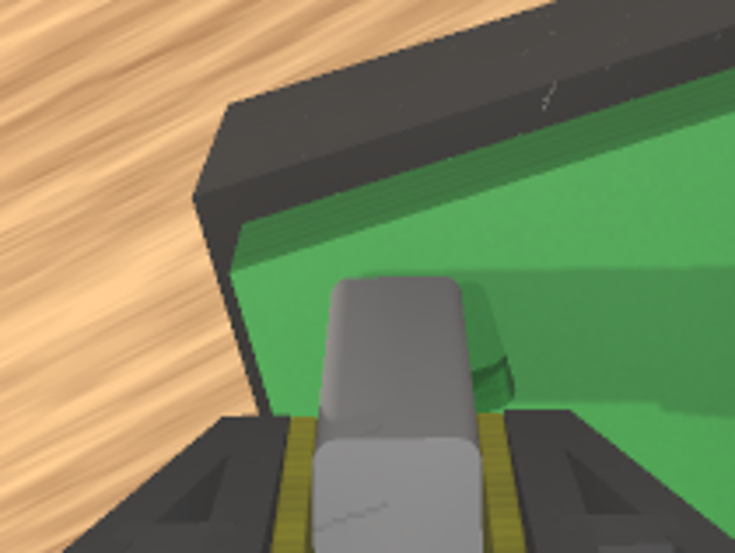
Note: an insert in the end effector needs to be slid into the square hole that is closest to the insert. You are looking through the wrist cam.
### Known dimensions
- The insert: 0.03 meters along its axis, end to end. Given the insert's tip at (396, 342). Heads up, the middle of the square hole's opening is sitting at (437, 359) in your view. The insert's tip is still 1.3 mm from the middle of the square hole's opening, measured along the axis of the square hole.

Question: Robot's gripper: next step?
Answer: Twist the insert 16.5° anticlockwise, as seen from its rear end. Shift the insert 3.4 mm to the right and 2.3 mm further from the camera. Then push it straight in.
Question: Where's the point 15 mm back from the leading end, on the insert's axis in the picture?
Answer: (397, 422)
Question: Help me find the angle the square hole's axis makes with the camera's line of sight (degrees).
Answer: 22.2
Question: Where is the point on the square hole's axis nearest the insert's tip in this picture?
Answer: (438, 365)
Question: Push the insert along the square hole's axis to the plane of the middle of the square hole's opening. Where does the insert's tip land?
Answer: (396, 336)
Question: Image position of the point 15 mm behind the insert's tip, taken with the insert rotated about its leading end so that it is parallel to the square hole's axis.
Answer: (399, 420)
